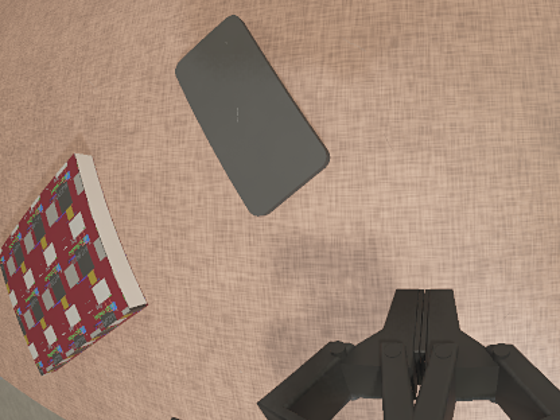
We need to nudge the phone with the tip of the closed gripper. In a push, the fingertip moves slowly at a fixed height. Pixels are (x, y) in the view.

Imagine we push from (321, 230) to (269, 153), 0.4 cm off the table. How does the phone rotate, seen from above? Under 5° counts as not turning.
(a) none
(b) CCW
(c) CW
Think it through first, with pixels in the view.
In the view, it goes mostly up.
The center of mass is at (242, 109).
The push's line passes through the center of mass.
Pushing up, through the center of mass, slides it with almost no turn.
Answer: a
